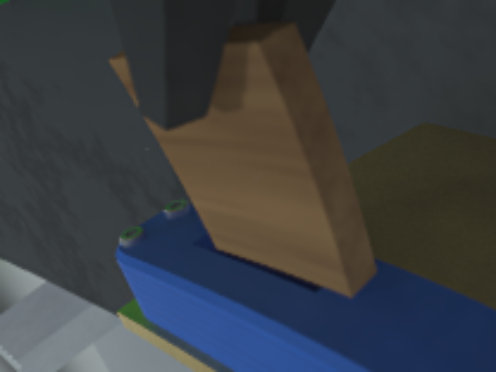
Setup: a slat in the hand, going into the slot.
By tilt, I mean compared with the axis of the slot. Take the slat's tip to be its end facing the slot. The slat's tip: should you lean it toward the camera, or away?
toward
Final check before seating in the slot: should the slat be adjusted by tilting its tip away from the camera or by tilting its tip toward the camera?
It should be adjusted by tilting its tip 5° toward the camera.
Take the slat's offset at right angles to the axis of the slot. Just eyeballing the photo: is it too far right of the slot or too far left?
It's too far right.
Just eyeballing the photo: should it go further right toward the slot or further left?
It should go further left.
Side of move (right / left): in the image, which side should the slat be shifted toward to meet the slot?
Left
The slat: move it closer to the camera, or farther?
Farther
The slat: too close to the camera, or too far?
Too close
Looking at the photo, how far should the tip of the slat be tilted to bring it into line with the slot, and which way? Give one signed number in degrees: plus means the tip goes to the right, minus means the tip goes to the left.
-6°
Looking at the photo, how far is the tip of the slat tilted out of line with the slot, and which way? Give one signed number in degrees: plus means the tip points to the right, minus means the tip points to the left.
6°
